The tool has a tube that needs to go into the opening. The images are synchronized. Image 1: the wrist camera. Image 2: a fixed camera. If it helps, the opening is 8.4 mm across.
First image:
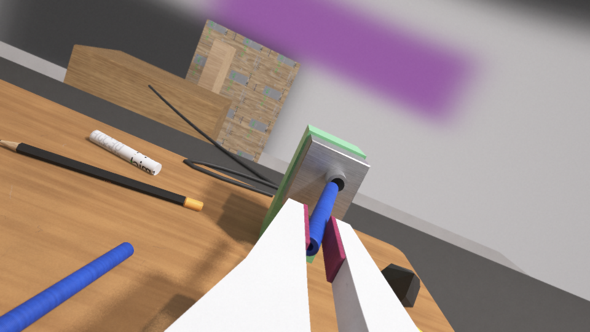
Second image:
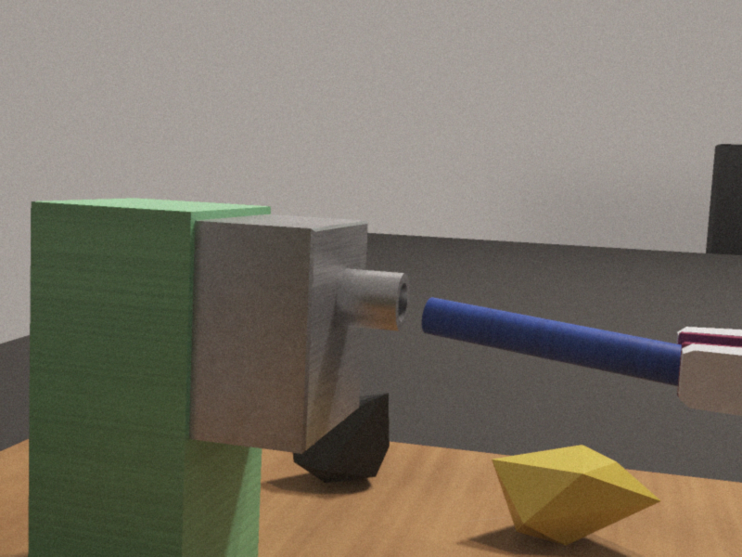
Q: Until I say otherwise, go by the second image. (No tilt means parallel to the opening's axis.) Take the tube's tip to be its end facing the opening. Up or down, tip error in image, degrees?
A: Up 5.8°
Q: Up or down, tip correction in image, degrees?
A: Down 5.8°
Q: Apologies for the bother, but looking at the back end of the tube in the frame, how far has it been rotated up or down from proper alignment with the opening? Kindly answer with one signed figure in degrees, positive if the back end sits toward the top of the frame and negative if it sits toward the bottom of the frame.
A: -5.8°
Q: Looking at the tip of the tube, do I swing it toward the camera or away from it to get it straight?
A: Toward
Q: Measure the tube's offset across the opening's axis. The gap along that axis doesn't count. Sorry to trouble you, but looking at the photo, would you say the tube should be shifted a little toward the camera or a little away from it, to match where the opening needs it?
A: away
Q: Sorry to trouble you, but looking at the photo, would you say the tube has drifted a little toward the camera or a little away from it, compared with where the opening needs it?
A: toward
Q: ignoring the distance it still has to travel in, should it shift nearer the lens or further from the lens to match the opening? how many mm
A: further from the lens, 3.2 mm
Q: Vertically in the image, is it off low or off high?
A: Low
